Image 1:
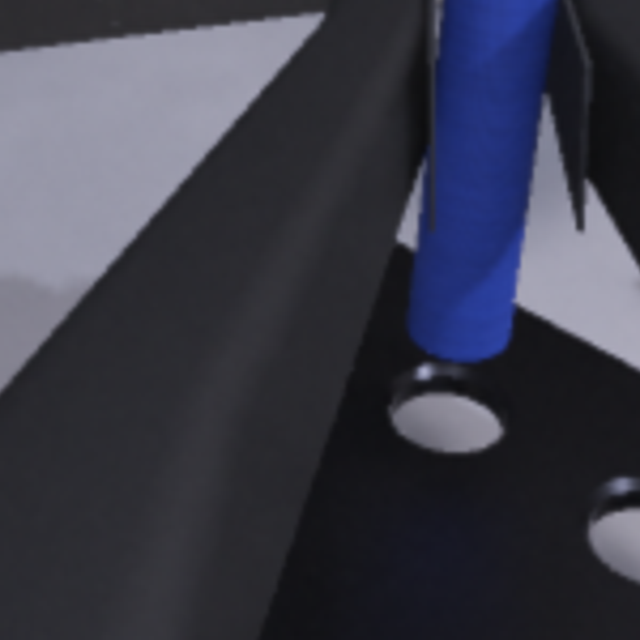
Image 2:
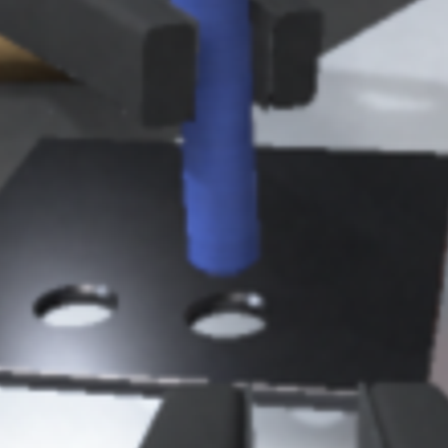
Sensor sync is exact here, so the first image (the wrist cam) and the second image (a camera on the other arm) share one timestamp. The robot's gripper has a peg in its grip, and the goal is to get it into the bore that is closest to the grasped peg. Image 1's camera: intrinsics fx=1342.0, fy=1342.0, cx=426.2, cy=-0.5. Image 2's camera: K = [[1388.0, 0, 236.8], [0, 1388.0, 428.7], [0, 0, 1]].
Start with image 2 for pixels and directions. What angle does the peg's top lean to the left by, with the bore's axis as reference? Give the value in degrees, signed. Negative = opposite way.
0

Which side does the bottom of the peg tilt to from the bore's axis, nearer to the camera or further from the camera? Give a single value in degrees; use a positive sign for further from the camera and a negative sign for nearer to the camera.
0

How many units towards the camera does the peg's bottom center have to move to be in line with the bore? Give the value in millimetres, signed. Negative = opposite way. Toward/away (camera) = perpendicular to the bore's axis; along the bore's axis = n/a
0.2

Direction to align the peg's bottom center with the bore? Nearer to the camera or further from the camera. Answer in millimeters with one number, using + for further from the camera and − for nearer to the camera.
-0.2
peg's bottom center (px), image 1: (456, 341)
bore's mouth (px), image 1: (449, 406)
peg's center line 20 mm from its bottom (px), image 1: (475, 191)
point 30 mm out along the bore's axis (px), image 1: (474, 187)
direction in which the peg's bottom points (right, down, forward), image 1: [-0.10, 0.92, 0.38]
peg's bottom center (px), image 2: (224, 264)
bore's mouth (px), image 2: (227, 313)
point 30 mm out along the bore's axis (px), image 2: (220, 154)
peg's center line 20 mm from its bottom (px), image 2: (218, 157)
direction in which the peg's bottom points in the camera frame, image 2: [0.05, 0.83, 0.56]
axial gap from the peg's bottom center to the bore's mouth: 9.6 mm
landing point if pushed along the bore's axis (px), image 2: (227, 313)
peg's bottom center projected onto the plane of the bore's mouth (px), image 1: (449, 407)
